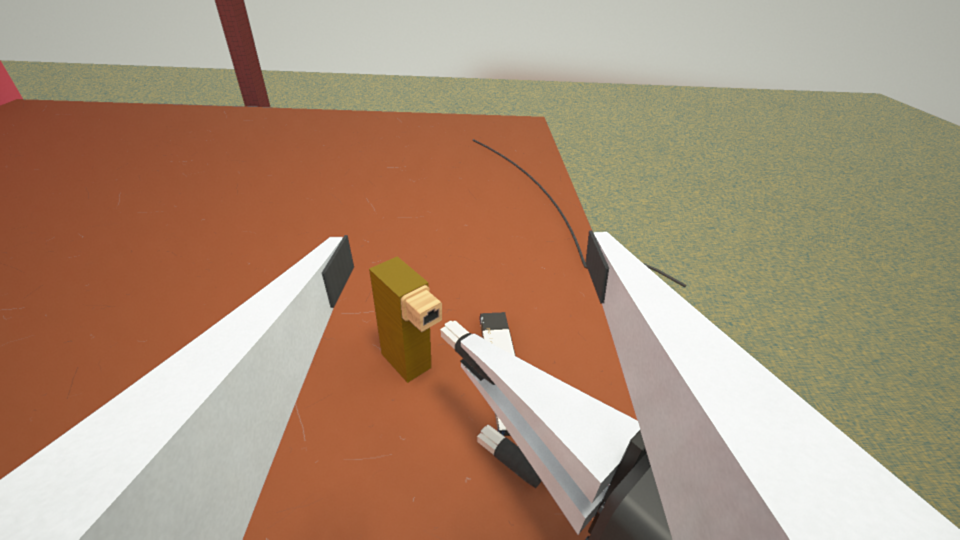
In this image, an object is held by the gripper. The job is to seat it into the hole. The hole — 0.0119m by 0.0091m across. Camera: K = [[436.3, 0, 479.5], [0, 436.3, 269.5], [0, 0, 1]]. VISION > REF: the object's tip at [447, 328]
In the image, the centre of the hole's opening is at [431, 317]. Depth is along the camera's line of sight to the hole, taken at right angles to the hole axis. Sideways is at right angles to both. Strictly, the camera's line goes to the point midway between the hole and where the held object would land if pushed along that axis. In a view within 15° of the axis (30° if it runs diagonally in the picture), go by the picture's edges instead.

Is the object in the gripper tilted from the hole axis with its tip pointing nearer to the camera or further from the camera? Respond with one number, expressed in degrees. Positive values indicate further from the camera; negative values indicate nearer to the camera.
0
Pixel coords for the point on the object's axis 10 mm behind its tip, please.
[457, 337]
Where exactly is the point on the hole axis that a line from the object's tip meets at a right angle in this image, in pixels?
[445, 329]
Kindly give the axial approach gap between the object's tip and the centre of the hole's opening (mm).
15 mm
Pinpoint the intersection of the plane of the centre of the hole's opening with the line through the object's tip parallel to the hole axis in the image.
[433, 315]
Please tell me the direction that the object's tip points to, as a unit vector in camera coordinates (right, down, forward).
[-0.66, -0.49, 0.57]
